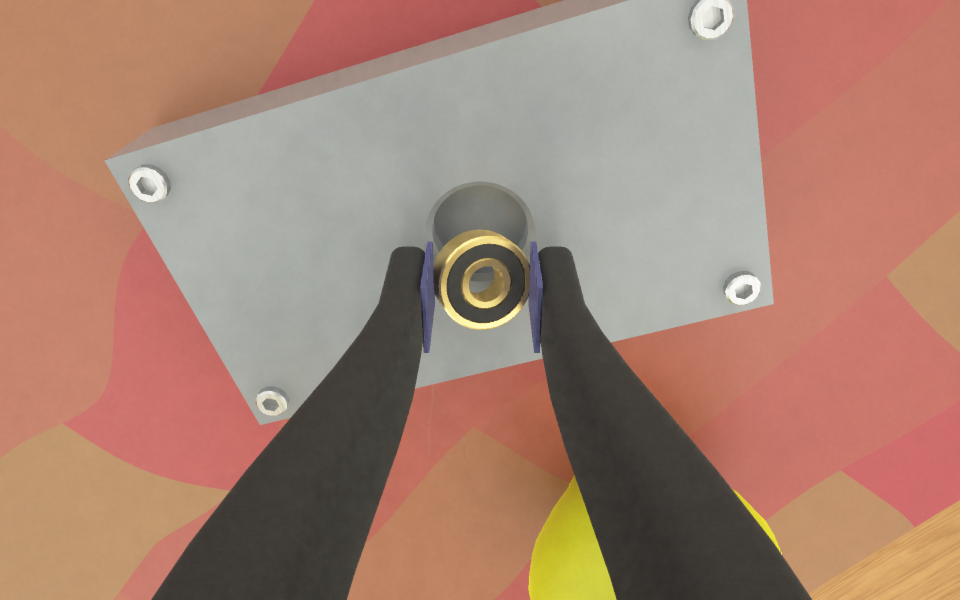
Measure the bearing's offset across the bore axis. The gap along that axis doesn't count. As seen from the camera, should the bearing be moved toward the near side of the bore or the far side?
near
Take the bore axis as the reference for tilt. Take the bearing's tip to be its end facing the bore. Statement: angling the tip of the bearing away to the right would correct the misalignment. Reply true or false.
true
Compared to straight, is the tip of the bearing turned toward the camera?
No
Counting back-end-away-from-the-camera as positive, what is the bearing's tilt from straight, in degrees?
-12.8 degrees
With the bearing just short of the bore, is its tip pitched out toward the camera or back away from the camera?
Back away from the camera
